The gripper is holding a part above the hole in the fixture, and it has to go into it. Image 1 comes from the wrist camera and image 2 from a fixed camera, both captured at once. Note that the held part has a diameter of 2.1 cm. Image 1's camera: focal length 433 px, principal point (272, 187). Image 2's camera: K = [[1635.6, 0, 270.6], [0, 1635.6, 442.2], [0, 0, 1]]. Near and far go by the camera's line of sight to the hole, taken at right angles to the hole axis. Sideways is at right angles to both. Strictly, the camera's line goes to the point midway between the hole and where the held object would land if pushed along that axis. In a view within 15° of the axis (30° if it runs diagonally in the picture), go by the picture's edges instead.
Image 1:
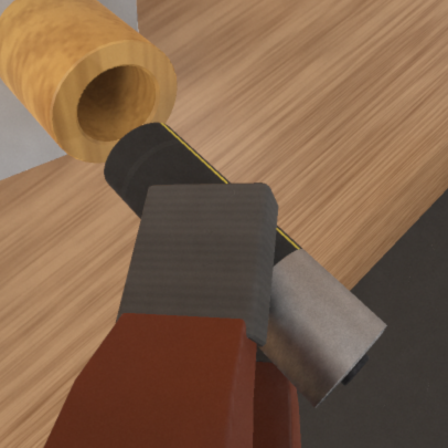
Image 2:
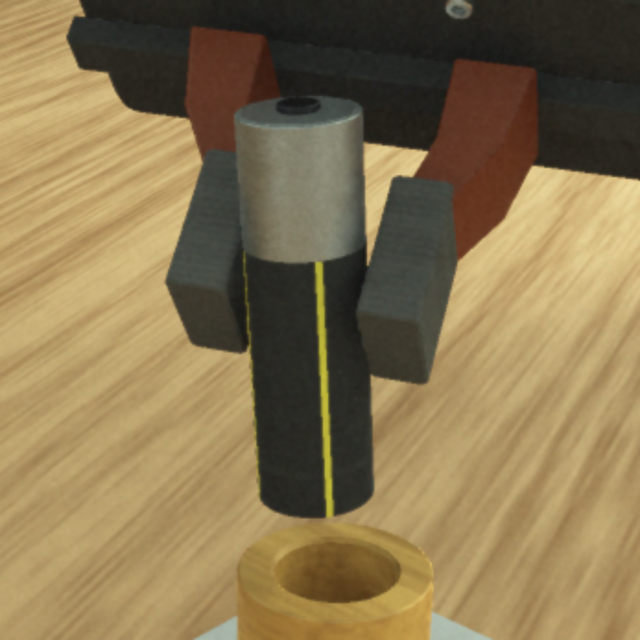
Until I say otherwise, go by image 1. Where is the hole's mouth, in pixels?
(120, 106)
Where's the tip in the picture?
(140, 156)
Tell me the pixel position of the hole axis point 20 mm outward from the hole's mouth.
(165, 149)
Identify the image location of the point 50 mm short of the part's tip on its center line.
(279, 294)
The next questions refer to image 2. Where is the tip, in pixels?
(316, 492)
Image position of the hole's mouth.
(335, 568)
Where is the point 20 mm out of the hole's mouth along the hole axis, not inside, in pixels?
(338, 470)
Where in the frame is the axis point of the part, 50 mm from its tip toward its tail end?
(303, 227)
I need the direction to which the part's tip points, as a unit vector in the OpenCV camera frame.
[0.05, 0.90, 0.43]
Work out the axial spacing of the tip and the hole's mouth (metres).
0.0121 m
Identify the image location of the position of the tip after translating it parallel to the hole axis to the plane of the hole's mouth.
(315, 551)
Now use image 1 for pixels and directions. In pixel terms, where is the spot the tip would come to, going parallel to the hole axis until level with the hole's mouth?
(115, 130)
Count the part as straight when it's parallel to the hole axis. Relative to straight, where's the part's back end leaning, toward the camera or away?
It's leaning away from the camera.
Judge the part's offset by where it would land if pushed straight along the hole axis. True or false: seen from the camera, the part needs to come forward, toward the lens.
True
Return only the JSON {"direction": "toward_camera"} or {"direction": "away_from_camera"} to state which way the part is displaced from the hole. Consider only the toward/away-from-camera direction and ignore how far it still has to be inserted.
{"direction": "away_from_camera"}
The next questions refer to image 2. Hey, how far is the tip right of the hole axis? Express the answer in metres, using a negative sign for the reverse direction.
-0.0038
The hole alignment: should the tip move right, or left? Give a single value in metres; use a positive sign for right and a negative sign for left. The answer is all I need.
0.0038
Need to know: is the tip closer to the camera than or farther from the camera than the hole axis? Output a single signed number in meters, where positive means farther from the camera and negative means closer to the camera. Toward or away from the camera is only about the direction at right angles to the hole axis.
0.0062
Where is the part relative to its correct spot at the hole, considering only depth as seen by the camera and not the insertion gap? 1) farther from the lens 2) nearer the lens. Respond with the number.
1
